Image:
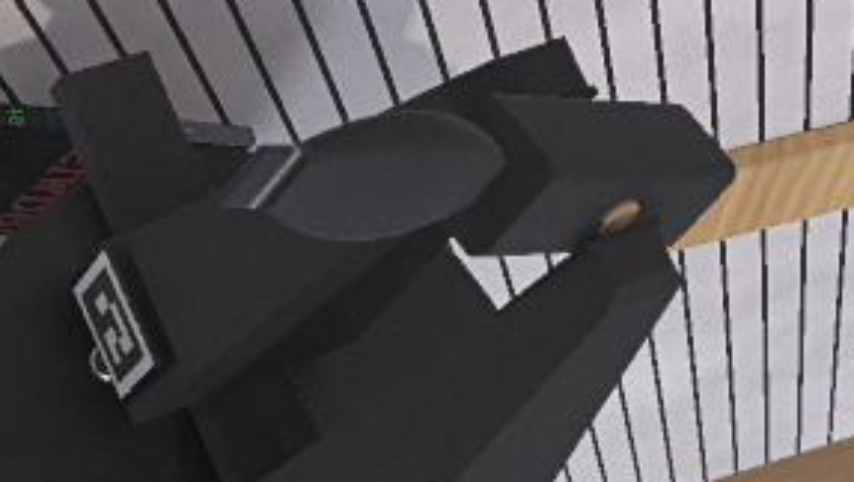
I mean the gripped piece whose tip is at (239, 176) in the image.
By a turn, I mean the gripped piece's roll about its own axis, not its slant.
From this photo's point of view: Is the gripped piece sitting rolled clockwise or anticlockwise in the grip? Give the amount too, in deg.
17.3° anticlockwise

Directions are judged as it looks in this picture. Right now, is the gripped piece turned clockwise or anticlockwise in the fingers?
Anticlockwise

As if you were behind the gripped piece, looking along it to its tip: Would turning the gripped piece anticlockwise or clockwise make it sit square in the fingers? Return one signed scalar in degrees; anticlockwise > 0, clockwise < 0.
17.3
